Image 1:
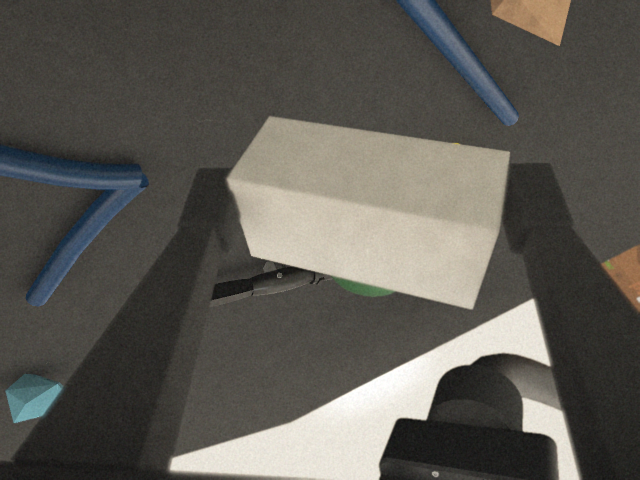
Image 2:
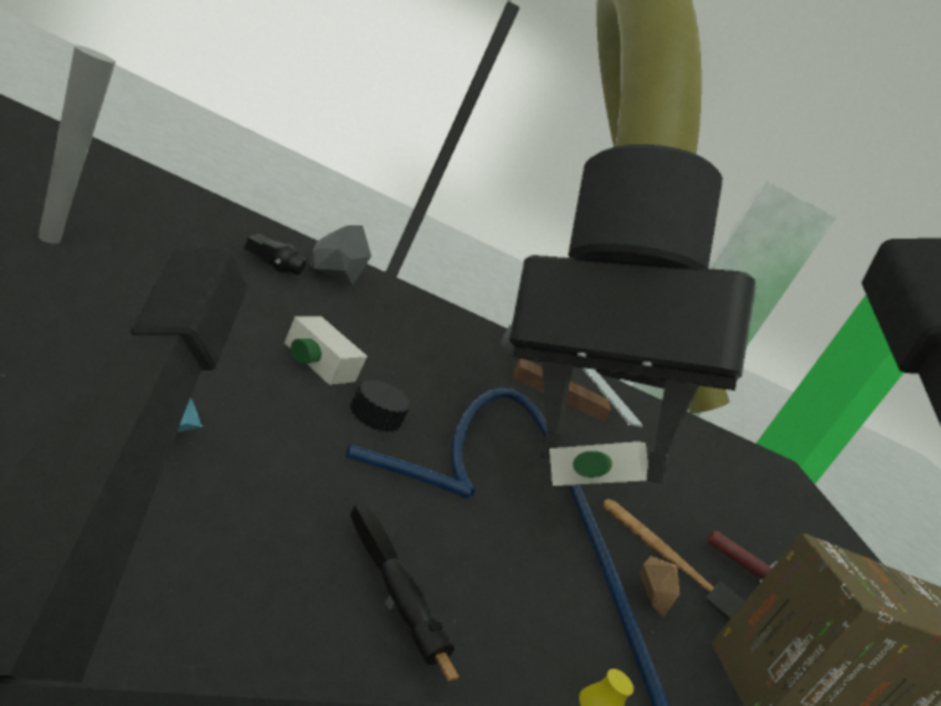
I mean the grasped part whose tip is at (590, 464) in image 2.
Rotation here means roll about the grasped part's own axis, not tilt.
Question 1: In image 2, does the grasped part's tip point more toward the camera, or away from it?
Toward
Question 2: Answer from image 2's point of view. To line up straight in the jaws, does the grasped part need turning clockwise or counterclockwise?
Clockwise
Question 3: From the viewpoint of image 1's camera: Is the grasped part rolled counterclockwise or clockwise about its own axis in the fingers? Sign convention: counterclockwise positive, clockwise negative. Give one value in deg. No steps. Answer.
-16
